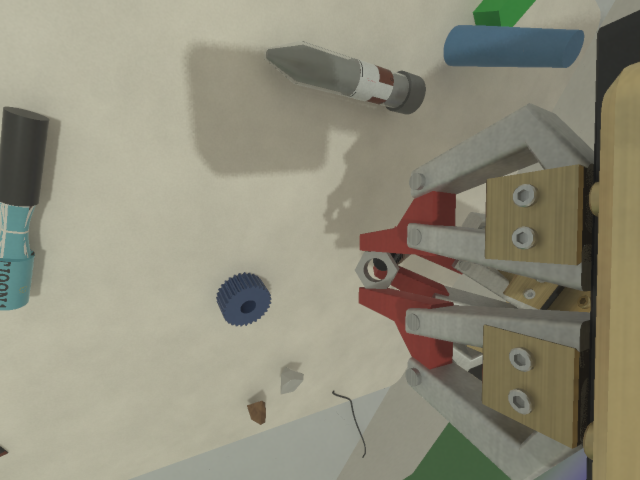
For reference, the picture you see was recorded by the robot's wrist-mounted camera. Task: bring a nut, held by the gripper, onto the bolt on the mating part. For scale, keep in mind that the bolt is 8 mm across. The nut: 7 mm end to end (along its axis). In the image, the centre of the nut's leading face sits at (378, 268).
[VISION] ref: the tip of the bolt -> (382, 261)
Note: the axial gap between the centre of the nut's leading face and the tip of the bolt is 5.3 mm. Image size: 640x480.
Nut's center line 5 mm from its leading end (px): (376, 269)
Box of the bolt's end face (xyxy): [372, 251, 392, 271]
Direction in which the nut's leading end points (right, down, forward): [0.36, 0.00, 0.93]
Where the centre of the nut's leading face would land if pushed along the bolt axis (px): (382, 265)

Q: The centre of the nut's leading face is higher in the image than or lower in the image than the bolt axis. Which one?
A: Lower

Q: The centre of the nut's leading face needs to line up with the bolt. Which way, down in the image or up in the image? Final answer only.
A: Up

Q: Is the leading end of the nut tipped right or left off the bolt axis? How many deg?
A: 5.9° left

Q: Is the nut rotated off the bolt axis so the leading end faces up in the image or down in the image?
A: Down
